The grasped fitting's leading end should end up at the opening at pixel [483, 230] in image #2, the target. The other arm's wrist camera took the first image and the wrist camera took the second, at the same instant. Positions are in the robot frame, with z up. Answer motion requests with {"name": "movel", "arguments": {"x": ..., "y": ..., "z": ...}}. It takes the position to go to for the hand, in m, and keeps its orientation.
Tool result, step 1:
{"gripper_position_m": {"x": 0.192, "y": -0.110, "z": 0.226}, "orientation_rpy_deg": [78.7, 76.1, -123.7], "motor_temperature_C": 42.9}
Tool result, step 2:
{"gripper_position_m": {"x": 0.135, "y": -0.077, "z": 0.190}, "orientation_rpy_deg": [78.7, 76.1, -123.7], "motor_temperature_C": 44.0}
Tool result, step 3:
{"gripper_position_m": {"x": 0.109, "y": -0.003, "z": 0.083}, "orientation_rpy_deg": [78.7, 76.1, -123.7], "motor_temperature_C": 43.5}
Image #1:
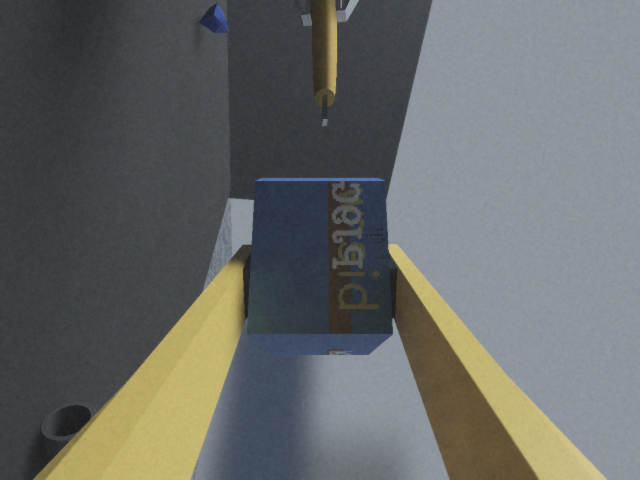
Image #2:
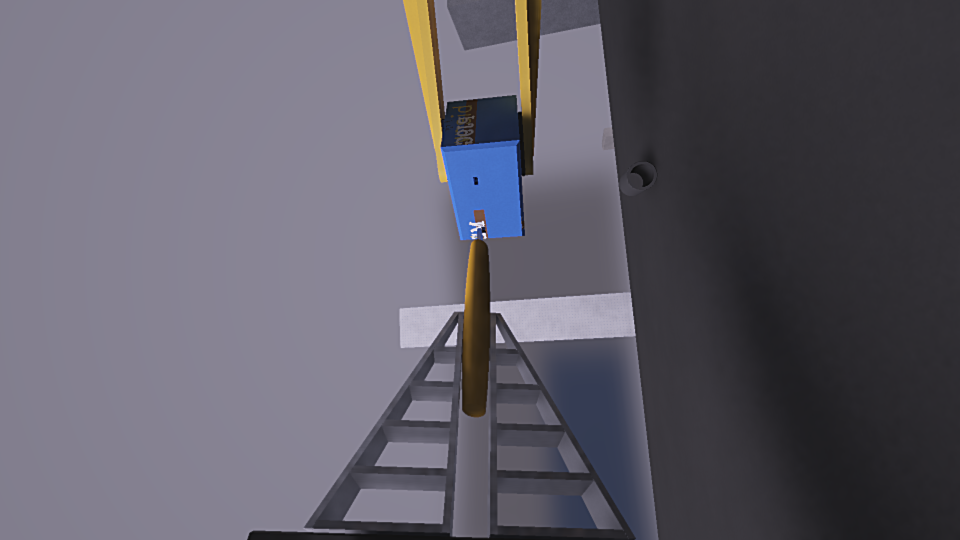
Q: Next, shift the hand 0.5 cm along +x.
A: {"name": "movel", "arguments": {"x": 0.114, "y": -0.003, "z": 0.083}}
